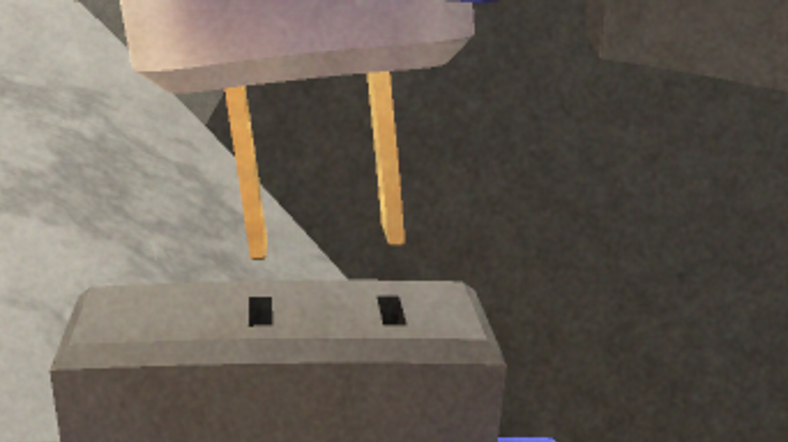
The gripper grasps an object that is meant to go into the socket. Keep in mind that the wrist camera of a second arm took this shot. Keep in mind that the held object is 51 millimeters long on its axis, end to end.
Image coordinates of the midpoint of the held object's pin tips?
(326, 243)
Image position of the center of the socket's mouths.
(326, 310)
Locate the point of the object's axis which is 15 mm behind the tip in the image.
(307, 89)
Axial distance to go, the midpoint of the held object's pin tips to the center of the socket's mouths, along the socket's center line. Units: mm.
7 mm
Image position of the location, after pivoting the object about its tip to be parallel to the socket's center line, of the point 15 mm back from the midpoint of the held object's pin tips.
(326, 90)
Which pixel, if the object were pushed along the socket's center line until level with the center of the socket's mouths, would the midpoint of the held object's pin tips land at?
(326, 308)
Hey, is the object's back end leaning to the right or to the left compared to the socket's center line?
Left
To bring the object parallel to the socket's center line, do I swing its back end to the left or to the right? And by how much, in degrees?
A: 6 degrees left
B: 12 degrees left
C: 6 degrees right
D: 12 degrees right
C
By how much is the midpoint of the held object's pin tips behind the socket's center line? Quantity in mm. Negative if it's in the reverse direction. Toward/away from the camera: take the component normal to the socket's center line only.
0
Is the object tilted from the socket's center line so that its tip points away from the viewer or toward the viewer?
Toward
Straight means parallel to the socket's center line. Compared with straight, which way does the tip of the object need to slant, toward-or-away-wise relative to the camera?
Away from the camera
